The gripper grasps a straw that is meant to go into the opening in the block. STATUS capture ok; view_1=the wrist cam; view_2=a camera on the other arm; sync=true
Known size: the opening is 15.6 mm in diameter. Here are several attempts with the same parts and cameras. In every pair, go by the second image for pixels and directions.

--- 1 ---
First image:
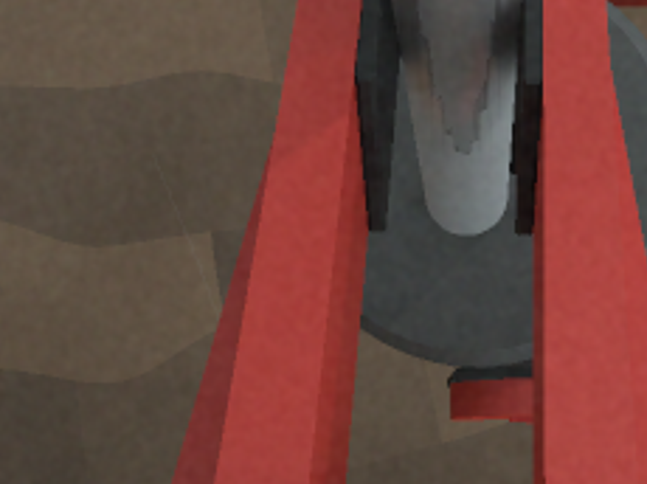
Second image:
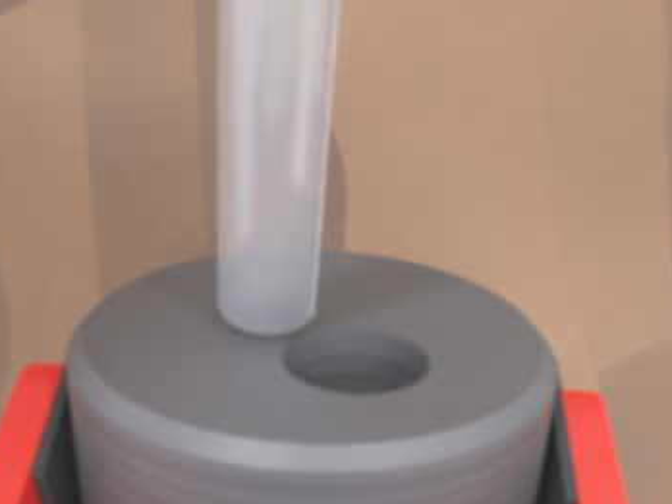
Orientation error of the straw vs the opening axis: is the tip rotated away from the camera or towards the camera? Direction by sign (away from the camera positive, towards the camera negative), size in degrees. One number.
13
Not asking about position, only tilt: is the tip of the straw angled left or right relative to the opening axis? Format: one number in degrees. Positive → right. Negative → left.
-2
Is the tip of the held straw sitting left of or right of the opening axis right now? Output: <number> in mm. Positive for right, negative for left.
-10
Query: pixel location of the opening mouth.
[355, 359]
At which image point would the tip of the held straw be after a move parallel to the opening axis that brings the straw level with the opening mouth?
[267, 322]
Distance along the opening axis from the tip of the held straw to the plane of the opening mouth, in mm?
2 mm

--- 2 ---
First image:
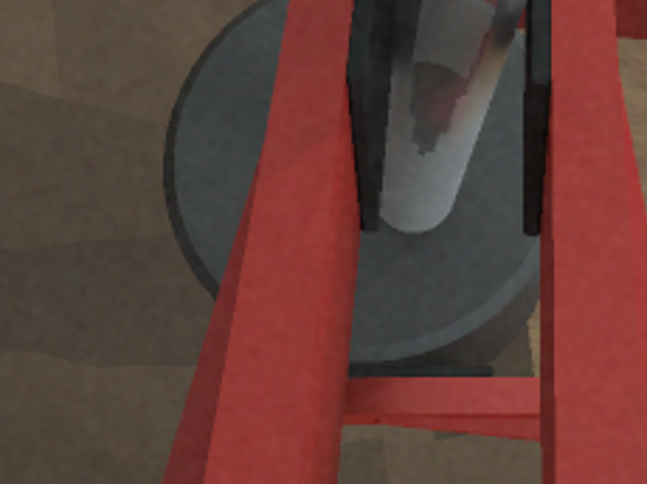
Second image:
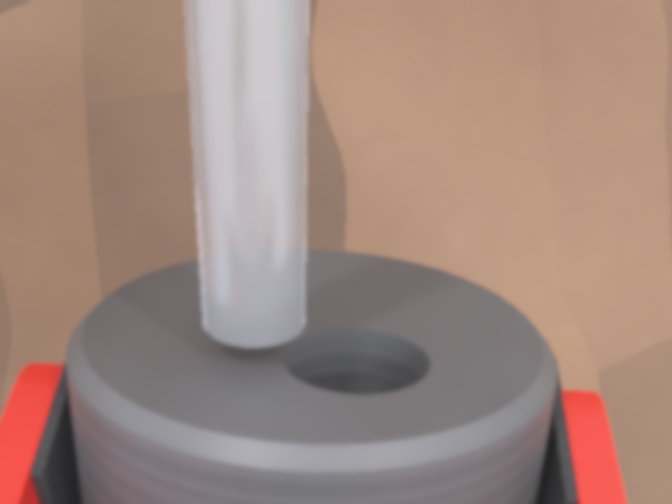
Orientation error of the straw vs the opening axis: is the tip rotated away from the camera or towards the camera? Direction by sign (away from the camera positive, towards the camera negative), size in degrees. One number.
6
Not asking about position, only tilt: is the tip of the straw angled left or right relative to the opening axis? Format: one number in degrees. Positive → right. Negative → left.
1
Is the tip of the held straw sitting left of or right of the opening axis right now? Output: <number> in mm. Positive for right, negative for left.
-11
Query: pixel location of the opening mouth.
[355, 359]
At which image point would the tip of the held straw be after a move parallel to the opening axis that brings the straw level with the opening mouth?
[254, 349]
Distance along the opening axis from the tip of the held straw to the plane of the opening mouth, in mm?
3 mm

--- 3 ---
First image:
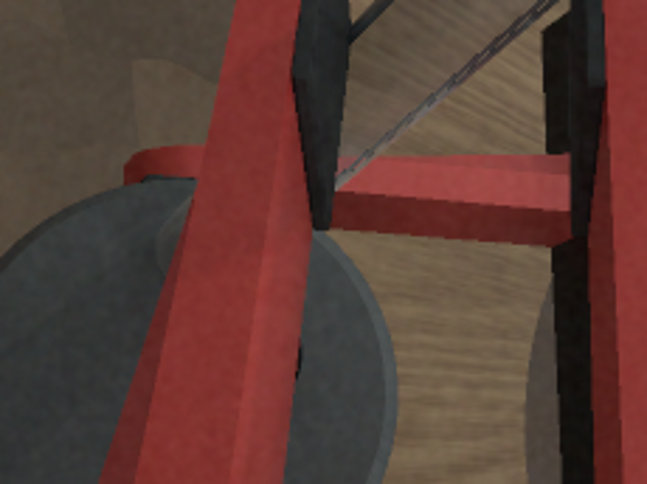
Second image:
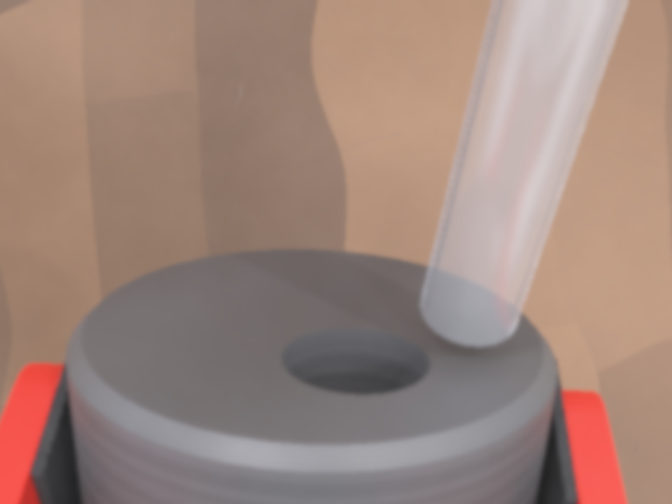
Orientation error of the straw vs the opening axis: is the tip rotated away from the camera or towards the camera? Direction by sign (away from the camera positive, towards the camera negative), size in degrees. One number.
19
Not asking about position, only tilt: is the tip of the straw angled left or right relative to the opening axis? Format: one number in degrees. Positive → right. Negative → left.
-6
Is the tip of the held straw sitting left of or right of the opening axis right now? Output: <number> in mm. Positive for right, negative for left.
11
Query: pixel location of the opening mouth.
[355, 359]
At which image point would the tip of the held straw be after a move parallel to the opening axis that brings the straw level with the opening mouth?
[464, 345]
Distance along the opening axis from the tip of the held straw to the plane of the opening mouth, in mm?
4 mm

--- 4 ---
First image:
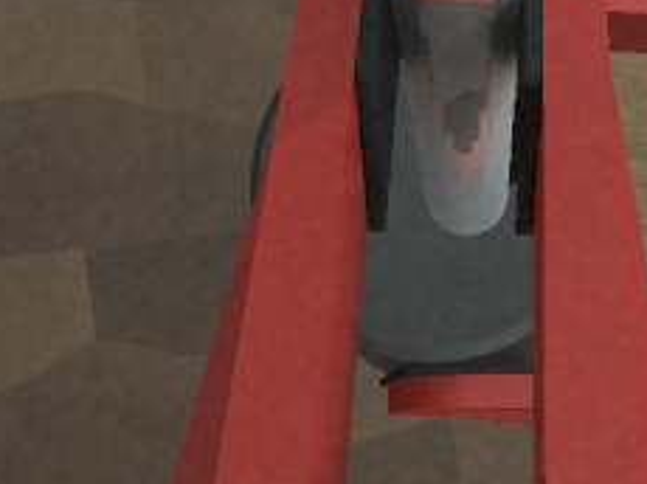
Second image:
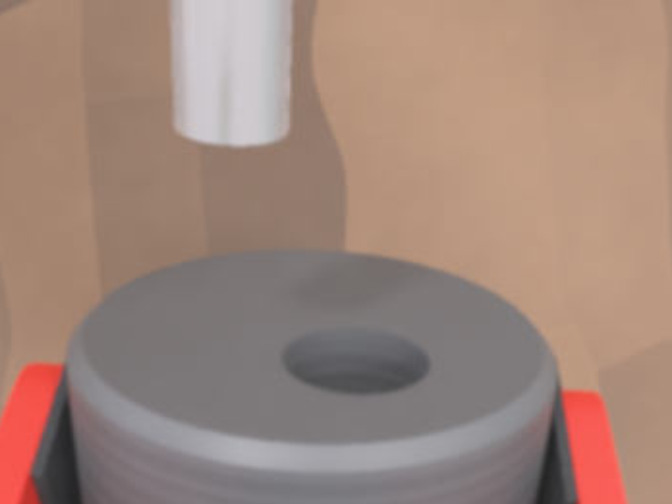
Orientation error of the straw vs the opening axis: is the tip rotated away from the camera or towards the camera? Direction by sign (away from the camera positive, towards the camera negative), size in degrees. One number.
3
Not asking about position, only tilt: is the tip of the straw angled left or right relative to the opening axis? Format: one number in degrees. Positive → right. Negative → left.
-1
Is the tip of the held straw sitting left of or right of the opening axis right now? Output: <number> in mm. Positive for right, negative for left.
-13
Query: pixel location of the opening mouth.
[355, 359]
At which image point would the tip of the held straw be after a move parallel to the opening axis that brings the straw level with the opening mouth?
[235, 347]
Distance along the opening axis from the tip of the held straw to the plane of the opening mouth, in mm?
23 mm

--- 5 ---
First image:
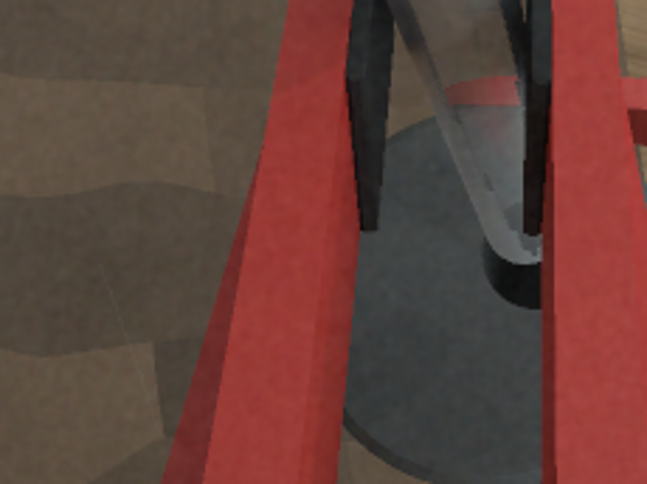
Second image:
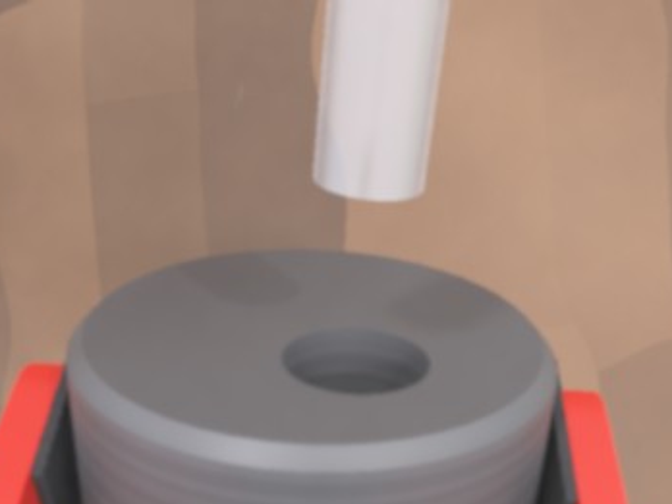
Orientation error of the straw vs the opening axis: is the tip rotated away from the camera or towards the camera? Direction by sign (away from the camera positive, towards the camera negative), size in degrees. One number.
0
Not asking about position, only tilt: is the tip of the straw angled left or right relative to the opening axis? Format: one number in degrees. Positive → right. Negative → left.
-3
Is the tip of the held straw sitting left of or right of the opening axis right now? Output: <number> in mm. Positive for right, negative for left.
0
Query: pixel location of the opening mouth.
[355, 359]
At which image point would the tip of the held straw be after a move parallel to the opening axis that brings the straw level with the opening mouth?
[358, 359]
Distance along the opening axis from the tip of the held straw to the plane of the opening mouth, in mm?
19 mm
